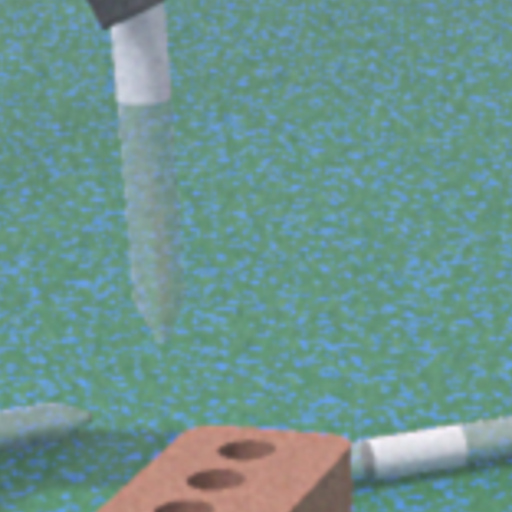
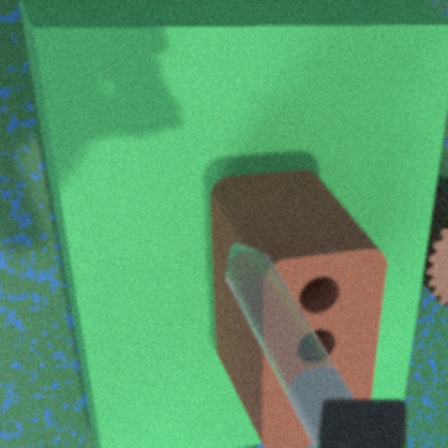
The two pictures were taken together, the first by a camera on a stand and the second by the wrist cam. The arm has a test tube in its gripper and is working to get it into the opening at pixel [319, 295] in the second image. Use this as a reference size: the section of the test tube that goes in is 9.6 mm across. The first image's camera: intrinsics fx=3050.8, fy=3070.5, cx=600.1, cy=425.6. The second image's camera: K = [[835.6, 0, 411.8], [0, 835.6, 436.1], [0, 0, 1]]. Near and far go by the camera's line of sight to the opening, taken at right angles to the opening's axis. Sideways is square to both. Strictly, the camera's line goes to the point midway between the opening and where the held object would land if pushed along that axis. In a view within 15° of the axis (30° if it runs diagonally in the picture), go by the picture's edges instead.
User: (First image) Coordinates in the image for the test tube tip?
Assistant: (163, 340)
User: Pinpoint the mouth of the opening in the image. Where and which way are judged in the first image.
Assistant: (246, 450)
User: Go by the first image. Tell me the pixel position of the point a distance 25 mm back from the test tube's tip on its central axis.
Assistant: (153, 211)
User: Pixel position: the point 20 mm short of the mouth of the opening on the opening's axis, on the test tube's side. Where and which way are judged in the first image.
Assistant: (241, 343)
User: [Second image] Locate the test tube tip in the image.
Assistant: (236, 248)
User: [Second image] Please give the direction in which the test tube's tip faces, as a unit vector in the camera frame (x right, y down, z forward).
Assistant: [-0.42, -0.66, 0.63]
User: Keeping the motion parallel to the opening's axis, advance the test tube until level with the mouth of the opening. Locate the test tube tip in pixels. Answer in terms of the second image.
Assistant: (220, 222)
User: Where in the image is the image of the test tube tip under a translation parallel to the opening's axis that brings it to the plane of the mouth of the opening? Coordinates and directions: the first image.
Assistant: (166, 400)
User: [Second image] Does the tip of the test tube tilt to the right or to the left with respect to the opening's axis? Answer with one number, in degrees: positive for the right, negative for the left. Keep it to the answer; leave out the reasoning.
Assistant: 1
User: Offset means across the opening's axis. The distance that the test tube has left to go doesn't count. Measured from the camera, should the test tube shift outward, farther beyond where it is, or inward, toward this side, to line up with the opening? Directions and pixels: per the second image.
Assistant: Outward
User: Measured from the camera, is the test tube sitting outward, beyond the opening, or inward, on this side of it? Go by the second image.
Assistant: Inward
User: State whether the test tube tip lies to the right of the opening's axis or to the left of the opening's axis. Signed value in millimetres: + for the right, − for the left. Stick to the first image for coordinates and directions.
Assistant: -14.1
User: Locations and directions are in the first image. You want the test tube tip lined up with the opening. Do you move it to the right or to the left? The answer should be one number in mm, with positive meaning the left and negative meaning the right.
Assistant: -14.1
